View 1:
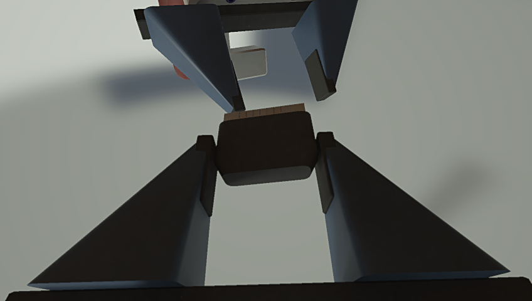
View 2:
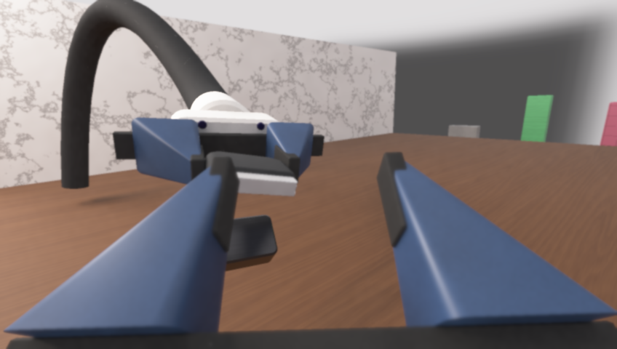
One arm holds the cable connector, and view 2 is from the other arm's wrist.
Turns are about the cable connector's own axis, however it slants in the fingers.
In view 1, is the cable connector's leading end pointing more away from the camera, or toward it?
away
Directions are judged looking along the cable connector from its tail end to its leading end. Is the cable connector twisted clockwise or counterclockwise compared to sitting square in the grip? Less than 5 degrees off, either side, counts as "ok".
counterclockwise
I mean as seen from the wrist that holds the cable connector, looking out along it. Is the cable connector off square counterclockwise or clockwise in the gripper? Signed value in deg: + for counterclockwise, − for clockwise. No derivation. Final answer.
8
